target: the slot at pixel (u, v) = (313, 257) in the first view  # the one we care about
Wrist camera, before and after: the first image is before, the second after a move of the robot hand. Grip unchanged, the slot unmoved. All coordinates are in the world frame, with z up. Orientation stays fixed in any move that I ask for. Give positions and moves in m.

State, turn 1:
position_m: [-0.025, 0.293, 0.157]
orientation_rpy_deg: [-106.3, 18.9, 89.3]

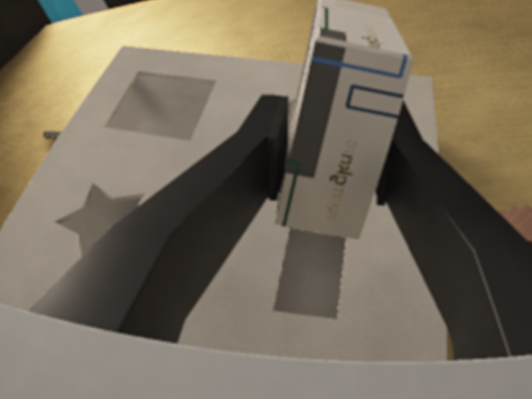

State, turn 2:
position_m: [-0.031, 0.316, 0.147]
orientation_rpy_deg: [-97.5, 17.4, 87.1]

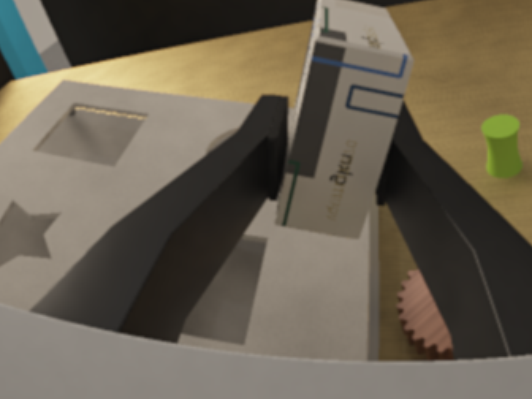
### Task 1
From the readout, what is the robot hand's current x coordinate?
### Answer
-0.031 m

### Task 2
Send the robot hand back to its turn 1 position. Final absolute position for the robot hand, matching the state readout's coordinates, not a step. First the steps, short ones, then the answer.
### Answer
Now at [-0.031, 0.316, 0.147]
Move by [0.006, -0.023, 0.010]
x: -0.031 + 0.006 = -0.025
y: 0.316 - 0.023 = 0.293
z: 0.147 + 0.010 = 0.157
So: [-0.025, 0.293, 0.157]

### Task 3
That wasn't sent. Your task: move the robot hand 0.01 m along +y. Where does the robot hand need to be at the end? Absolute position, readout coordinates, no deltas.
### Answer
[-0.031, 0.326, 0.147]

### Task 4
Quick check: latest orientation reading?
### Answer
[-97.5, 17.4, 87.1]
